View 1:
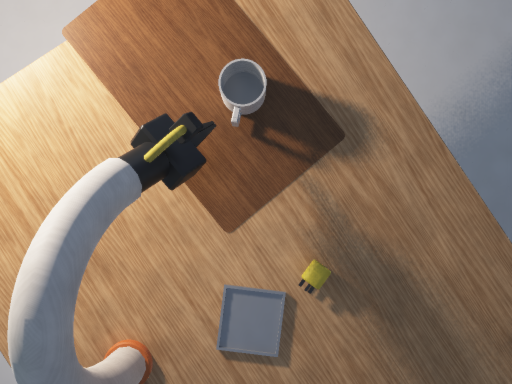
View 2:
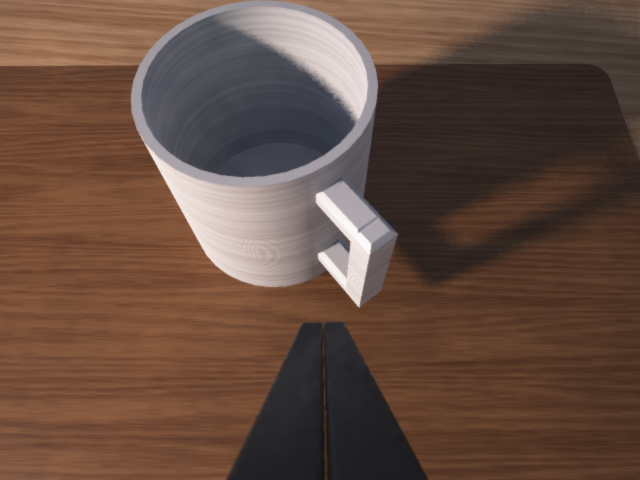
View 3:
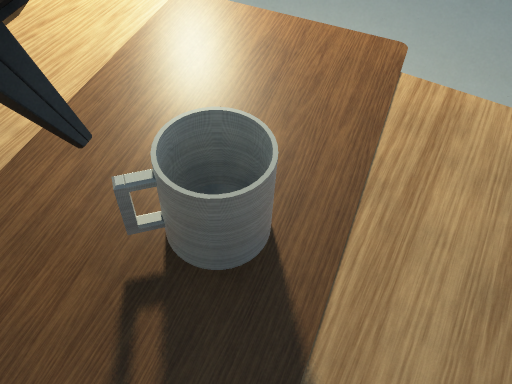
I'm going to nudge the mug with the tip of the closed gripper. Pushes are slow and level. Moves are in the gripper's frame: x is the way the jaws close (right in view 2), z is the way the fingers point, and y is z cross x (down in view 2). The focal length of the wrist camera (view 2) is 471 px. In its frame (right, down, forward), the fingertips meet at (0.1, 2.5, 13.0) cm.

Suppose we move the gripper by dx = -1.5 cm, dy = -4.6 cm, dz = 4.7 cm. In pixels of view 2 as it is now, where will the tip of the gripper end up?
(273, 140)

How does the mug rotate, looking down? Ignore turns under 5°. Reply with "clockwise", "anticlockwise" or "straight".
straight
